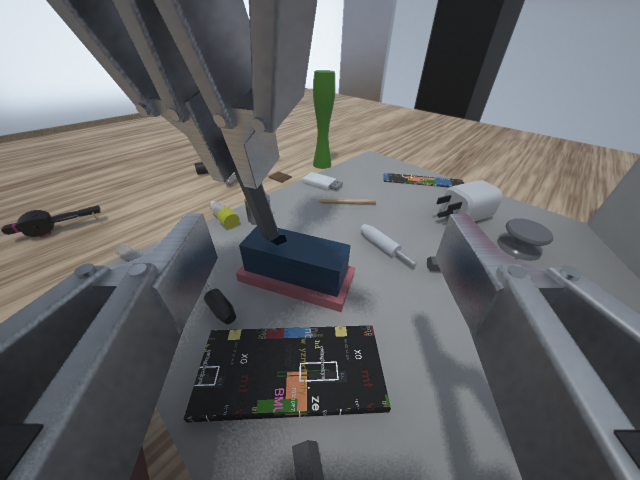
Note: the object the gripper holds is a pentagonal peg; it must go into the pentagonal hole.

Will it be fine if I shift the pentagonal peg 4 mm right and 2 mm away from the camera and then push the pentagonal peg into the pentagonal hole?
Not yet. Swing the pentagonal peg's back end 9° right and 12° away from the camera, pivoting on its tip. Then make that move, and guide it straight in.
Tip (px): [271, 234]
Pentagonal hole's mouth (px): [278, 239]
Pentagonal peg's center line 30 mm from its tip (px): [257, 199]
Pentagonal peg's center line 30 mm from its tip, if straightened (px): [266, 191]
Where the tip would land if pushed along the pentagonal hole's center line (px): [272, 242]
